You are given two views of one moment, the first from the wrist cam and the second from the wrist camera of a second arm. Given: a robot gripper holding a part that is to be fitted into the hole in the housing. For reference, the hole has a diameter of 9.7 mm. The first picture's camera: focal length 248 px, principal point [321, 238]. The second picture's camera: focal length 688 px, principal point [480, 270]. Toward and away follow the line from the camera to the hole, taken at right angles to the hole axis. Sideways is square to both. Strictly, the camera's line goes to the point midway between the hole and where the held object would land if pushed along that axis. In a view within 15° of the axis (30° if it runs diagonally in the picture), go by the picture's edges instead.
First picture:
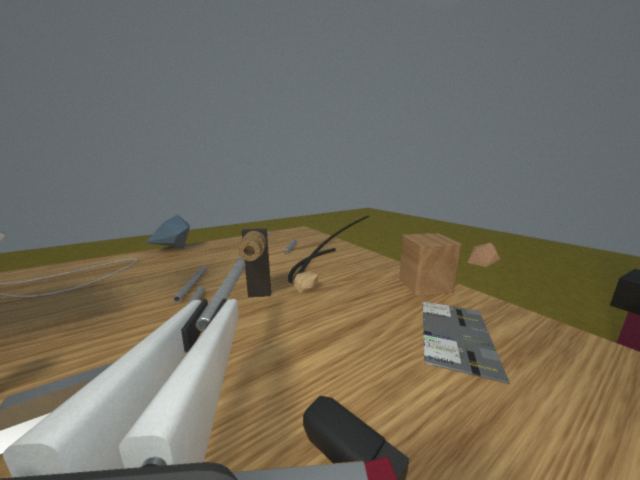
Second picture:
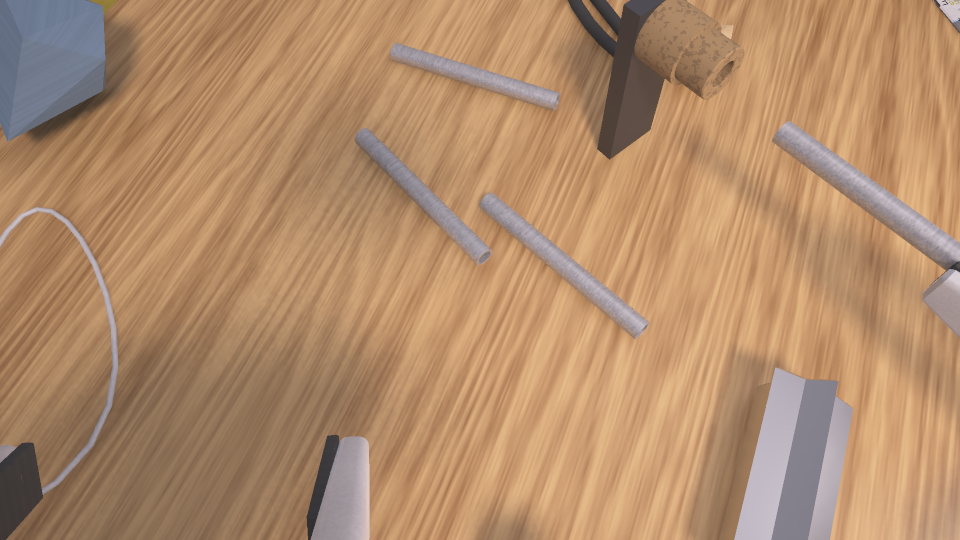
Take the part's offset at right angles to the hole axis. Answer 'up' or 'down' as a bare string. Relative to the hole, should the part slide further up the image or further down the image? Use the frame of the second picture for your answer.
up
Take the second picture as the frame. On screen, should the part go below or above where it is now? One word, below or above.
above
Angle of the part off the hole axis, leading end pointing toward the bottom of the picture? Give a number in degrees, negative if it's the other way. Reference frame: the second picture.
0
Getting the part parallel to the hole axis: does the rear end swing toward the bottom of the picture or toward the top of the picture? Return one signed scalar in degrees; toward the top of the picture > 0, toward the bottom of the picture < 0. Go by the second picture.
0
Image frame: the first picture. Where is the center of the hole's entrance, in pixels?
[249, 251]
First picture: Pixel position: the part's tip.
[240, 265]
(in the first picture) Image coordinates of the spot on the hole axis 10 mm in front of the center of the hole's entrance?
[247, 254]
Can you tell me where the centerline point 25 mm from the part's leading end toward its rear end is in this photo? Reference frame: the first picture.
[232, 278]
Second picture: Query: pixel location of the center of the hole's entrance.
[723, 74]
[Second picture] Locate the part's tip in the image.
[781, 131]
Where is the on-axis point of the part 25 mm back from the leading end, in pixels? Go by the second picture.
[848, 180]
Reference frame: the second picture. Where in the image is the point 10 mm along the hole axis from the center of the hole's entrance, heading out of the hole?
[747, 92]
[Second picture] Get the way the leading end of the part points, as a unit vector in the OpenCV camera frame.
[-0.64, -0.67, 0.39]
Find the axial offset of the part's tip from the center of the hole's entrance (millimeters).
26
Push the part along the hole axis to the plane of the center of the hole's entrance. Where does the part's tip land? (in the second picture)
[716, 84]
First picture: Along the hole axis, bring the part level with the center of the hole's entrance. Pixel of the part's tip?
[247, 254]
